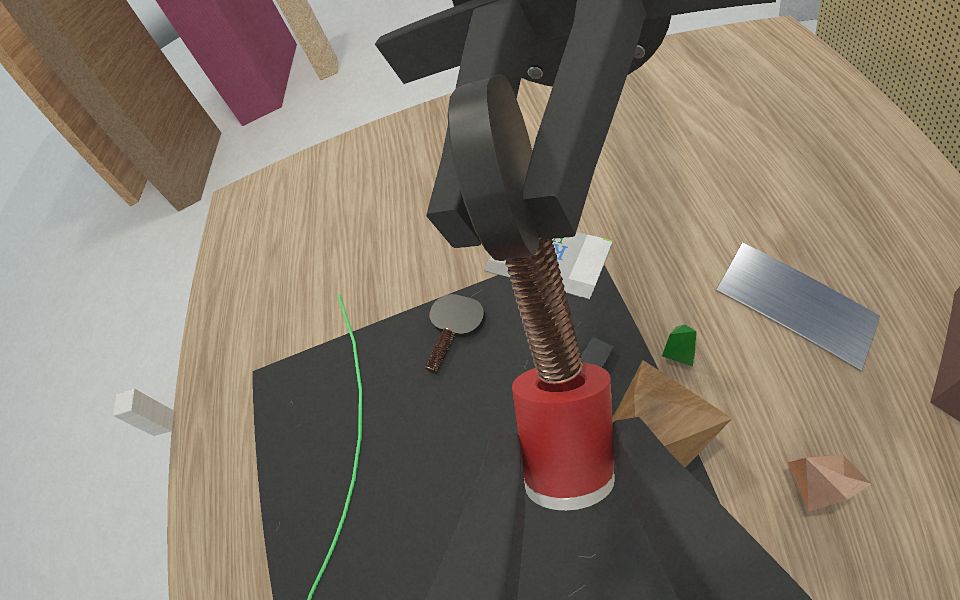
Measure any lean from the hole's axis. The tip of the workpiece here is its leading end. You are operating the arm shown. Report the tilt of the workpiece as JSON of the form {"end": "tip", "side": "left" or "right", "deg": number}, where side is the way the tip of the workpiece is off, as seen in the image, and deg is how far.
{"end": "tip", "side": "right", "deg": 7}
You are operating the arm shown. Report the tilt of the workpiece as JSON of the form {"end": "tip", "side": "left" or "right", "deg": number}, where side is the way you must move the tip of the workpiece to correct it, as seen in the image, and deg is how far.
{"end": "tip", "side": "left", "deg": 7}
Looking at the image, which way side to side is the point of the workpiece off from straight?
Right
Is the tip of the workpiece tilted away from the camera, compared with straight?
Yes
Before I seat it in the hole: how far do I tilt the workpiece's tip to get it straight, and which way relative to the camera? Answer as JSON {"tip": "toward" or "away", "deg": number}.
{"tip": "toward", "deg": 14}
